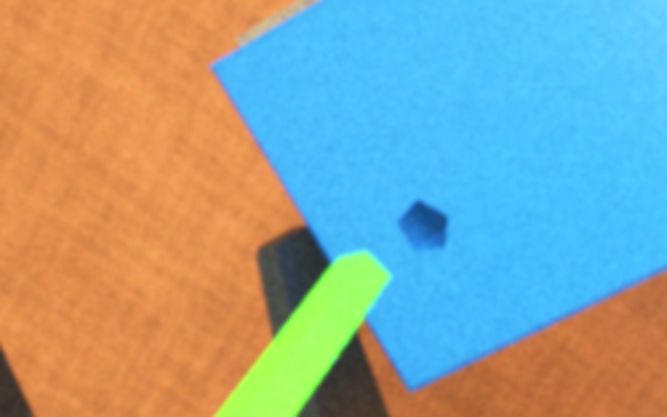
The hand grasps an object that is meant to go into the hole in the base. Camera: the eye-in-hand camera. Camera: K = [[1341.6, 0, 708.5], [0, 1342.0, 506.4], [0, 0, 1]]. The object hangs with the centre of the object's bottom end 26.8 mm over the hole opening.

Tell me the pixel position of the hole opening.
(424, 227)
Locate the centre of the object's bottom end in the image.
(363, 273)
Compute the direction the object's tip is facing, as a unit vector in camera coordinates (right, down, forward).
[0.20, -0.66, 0.72]
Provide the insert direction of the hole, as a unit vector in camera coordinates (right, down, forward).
[0.10, -0.42, 0.90]
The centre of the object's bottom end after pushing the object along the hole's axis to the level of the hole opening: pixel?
(423, 226)
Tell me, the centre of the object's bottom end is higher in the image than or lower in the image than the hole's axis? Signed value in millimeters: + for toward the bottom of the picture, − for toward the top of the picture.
0
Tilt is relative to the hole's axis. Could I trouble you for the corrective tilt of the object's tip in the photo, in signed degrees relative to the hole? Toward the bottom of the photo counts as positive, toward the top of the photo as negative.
+17.1°
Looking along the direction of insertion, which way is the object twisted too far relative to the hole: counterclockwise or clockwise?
clockwise
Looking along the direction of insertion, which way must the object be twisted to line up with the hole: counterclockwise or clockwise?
counterclockwise
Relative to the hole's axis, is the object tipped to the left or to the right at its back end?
Left
